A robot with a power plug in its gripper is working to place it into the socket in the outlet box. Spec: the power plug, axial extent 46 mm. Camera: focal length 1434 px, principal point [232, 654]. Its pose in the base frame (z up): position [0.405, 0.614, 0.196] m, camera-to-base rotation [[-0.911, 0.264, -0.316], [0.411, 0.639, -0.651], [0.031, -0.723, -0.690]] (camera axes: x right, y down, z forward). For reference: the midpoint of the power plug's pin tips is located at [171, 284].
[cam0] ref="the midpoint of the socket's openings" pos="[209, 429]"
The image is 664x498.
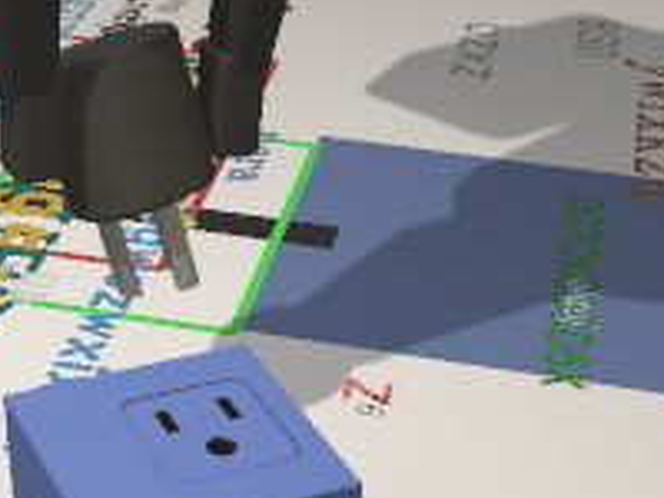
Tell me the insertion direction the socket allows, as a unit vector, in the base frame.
[0.00, 0.00, -1.00]

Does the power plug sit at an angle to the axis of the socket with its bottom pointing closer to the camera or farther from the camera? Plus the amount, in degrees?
Closer, 14°

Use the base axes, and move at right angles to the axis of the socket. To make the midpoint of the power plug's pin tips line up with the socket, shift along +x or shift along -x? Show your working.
Move right ≈ 7.6 mm, along [-0.92, 0.40, 0.00]
Move farther from the camera ≈ -29.5 mm, along [-0.40, -0.92, 0.00]
x: 7.6 × -0.92 + -29.5 × -0.4 = 4.8 mm
Answer: +x

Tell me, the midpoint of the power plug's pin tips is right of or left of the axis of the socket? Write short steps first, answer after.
Bottom at [171, 284], socket at [209, 429]
Gap along the axis ≈ 13.5 mm
Pushed straight in, it lands at [170, 344]
Its miss has a component of 39.0 px left
Scale that way ≈ 5.12 px/mm
Offset = 39.0 / 5.12 = 7.6 mm
Answer: Left

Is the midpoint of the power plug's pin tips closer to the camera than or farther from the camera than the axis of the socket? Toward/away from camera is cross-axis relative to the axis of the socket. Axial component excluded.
Farther

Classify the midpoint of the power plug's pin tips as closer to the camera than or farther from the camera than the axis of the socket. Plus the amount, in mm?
Farther, 29.5 mm

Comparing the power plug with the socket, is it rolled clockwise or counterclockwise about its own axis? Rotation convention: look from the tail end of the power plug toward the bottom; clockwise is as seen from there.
Counterclockwise

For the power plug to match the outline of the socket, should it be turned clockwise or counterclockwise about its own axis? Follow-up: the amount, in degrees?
Clockwise, 17°

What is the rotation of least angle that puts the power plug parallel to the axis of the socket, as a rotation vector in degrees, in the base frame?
[-19, -10, 0]

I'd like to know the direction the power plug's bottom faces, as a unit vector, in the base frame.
[-0.18, 0.32, -0.93]
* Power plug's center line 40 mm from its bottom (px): [108, 75]
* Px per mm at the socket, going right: 5.3
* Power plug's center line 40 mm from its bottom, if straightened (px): [171, 81]
